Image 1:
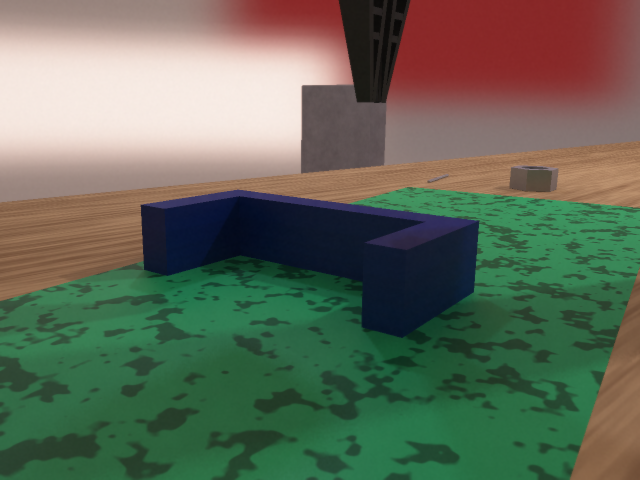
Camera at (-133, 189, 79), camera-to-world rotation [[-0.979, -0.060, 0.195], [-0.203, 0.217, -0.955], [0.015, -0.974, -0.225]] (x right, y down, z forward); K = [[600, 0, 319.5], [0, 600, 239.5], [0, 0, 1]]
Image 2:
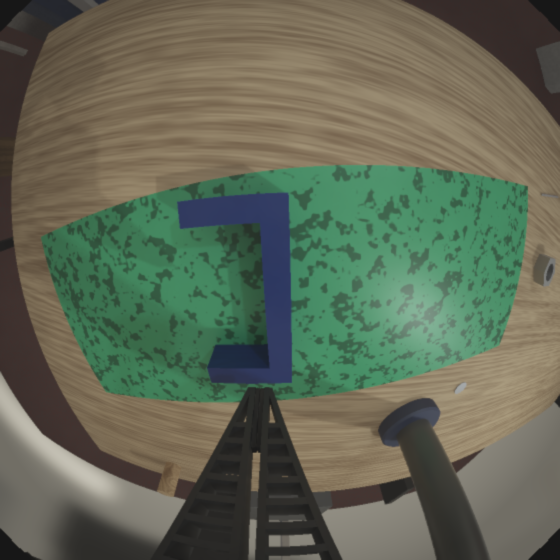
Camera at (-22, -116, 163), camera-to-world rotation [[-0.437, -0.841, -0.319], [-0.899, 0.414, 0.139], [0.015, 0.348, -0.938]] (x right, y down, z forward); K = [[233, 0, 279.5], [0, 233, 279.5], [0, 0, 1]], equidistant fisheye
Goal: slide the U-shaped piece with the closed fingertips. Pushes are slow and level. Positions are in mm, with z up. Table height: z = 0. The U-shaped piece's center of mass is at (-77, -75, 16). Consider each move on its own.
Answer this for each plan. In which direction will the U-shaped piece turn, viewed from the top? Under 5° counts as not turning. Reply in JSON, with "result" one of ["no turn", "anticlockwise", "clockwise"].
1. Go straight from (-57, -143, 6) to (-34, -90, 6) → {"result": "anticlockwise"}
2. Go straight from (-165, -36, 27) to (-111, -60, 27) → {"result": "no turn"}
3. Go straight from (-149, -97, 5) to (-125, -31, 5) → {"result": "clockwise"}
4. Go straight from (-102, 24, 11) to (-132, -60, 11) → {"result": "anticlockwise"}
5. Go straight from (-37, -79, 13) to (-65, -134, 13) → {"result": "clockwise"}
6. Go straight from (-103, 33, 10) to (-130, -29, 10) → {"result": "anticlockwise"}
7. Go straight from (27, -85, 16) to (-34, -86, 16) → {"result": "no turn"}
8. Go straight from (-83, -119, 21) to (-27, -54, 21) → {"result": "anticlockwise"}
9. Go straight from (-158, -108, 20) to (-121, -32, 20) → {"result": "clockwise"}
